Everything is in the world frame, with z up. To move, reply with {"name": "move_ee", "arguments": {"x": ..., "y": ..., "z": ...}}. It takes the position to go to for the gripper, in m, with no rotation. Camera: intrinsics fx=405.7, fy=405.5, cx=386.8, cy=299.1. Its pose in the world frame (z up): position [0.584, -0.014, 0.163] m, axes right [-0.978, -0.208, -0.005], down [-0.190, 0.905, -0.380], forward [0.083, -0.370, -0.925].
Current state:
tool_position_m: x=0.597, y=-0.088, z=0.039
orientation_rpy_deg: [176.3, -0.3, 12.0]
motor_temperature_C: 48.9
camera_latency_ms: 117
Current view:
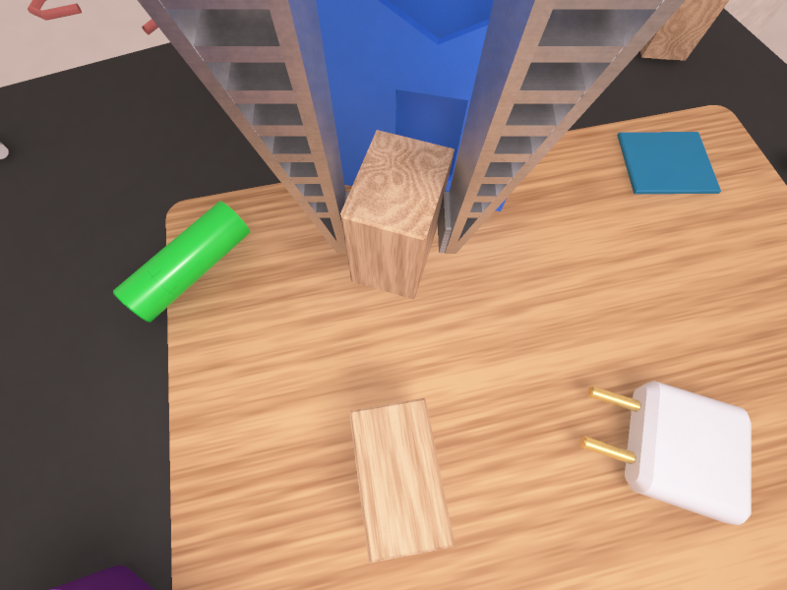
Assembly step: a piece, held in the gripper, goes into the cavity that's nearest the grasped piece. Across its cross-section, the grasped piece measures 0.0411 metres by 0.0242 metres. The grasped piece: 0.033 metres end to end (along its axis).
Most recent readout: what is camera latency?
117 ms
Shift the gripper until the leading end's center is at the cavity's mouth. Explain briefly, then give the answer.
Now at x=0.597, y=-0.088, z=0.039
Move by x=-0.001, y=-0.027, z=-0.008
x: 0.597 - 0.001 = 0.596
y: -0.088 - 0.027 = -0.115
z: 0.039 - 0.008 = 0.031
Answer: {"name": "move_ee", "arguments": {"x": 0.596, "y": -0.115, "z": 0.031}}
